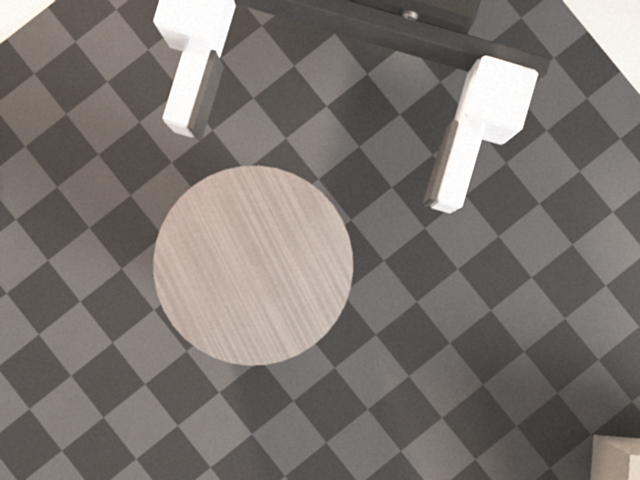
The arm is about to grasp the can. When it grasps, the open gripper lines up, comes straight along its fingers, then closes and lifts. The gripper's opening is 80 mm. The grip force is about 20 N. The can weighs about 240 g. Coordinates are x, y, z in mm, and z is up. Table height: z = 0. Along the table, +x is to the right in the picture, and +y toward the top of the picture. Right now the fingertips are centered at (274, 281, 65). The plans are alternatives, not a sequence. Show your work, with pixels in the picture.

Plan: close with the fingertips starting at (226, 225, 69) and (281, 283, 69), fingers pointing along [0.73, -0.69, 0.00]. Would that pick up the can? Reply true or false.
Open fingertips: (165, 337) and (332, 162)
Their height above the table: 69 mm
Way in: clear.
The fingers overlap it by 18 mm from their tips.
Width at the pads: 48 mm
Once gripped, the pads press on it about 25° from head-on.
Weight: about 240 g
Center of mass: (267, 269)
The pads can hold that.
Answer: true

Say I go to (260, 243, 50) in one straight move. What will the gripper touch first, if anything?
Path of the gripper's tip: (311, 169) to (271, 281)
Height above the table: 65 mm to 50 mm
Nothing is in the way.
Answer: Nothing

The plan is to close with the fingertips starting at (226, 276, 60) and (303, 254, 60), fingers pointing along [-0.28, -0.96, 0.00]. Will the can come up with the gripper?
Open fingertips: (171, 185) and (396, 251)
Their height above the table: 60 mm
Way in: clear.
The fingers overlap it by 8 mm from their tips.
They meet a corner or a slope.
That's too steep for friction to hold.
Answer: No.

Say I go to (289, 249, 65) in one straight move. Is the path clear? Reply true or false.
Path of the gripper's tip: (311, 169) to (356, 265)
Height above the table: 65 mm to 65 mm
After 25 mm, a finger hits the can at (224, 199).
Answer: false

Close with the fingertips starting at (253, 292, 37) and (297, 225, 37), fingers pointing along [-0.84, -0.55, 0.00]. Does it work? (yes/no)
Open fingertips: (254, 149) and (375, 333)
Their height above the table: 37 mm
Way in: clear.
The fingers overlap it by 8 mm from their tips.
They meet a corner or a slope.
That's too steep for friction to hold.
Answer: no

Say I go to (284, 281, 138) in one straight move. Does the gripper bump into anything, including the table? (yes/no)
Path of the gripper's tip: (311, 169) to (347, 134)
Height above the table: 65 mm to 138 mm
Nothing is in the way.
Answer: no

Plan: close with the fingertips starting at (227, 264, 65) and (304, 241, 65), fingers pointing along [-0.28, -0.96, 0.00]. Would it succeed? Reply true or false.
Open fingertips: (171, 220) and (400, 288)
Their height above the table: 65 mm
Way in: clear.
The fingers overlap it by 20 mm from their tips.
Width at the pads: 50 mm
Once gripped, the pads press on it about 15° from head-on.
Weight: about 240 g
Center of mass: (267, 269)
The pads can hold that.
Answer: true

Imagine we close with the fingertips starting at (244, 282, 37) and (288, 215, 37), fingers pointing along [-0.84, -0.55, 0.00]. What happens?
Open fingertips: (229, 175) and (349, 360)
Their height above the table: 37 mm
Way in: clear.
The fingers overlap it by 21 mm from their tips.
Width at the pads: 50 mm
Once gripped, the pads press on it about 15° from head-on.
Weight: about 240 g
Center of mass: (267, 269)
The pads can hold that.
Answer: It's held firmly, and lifts cleanly.
